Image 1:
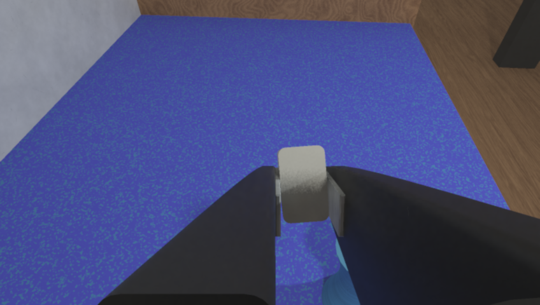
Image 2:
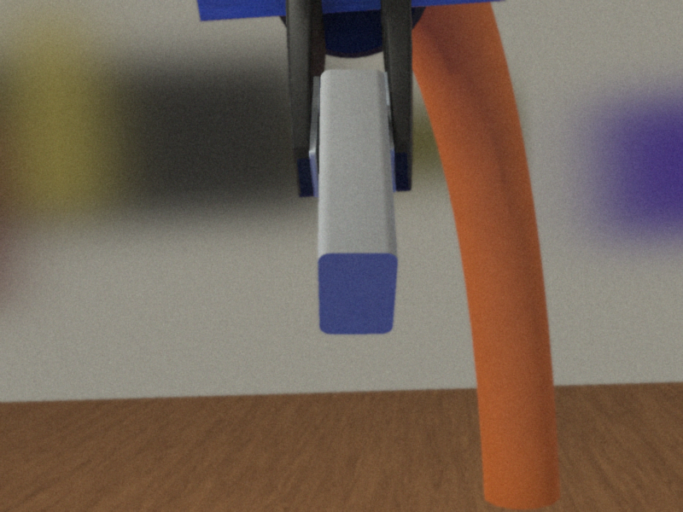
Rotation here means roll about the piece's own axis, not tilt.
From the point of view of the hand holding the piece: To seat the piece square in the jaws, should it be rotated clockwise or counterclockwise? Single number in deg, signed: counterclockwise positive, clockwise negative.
-4
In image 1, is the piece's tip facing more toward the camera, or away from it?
away
